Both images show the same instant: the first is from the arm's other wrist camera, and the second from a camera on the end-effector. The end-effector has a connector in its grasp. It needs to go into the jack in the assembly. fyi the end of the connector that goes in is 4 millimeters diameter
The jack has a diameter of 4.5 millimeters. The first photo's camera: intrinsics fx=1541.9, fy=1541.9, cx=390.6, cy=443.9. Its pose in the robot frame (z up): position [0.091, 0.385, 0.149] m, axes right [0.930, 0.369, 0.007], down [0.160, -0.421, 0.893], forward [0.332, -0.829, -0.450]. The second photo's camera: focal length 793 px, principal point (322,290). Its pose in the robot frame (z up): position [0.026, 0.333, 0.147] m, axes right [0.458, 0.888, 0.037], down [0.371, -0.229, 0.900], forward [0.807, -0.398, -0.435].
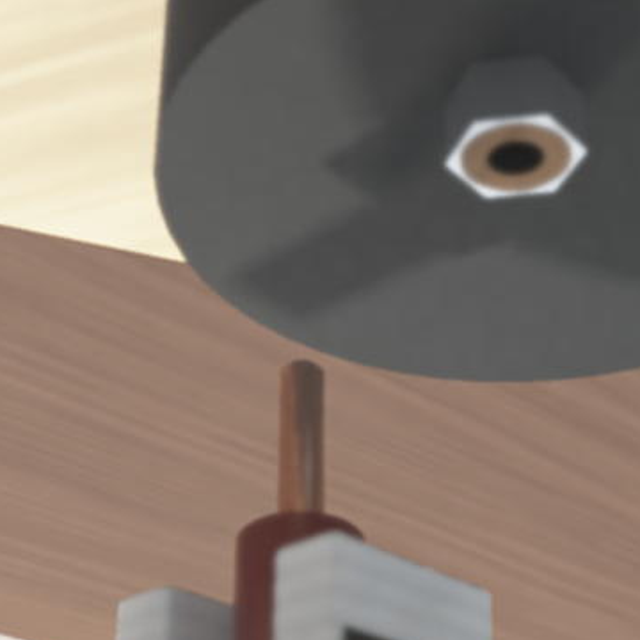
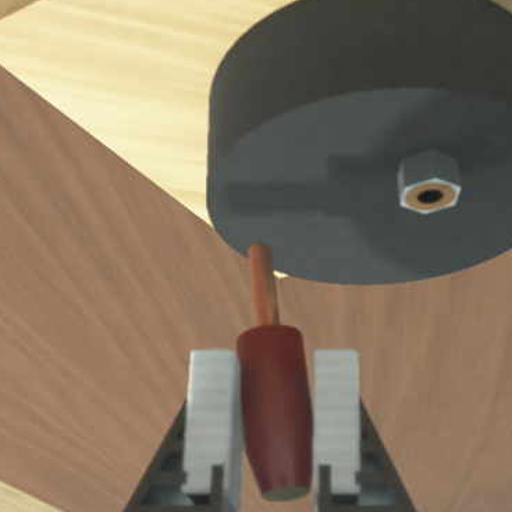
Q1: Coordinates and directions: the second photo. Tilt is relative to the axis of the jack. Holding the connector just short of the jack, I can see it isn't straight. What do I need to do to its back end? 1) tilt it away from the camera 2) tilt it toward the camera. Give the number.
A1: 1
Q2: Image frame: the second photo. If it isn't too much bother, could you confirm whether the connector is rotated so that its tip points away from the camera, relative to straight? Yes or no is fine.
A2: Yes
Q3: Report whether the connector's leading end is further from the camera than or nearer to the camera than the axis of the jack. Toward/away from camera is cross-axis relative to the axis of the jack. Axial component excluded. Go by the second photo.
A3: further
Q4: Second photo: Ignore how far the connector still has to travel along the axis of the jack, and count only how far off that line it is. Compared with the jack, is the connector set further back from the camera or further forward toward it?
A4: Further back
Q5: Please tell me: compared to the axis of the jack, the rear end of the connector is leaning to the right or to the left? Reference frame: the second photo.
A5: right
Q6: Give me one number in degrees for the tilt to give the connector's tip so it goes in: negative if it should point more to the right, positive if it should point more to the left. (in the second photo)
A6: -5°
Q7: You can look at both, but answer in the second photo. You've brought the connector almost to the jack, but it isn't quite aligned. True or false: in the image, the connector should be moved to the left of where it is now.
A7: False
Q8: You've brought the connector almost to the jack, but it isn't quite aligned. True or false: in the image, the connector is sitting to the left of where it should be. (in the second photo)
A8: True
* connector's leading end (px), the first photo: (302,369)
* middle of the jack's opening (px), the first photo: (515,158)
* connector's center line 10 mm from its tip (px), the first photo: (301,463)
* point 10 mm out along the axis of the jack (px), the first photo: (521,267)
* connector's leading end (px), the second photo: (259,246)
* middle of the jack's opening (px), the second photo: (430,196)
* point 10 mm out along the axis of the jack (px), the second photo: (436,249)
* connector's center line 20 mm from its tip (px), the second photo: (270,351)
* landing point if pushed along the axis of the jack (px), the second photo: (259,222)
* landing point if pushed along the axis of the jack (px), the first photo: (303,322)
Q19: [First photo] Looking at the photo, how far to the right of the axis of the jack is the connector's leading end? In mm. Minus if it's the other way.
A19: -17.8
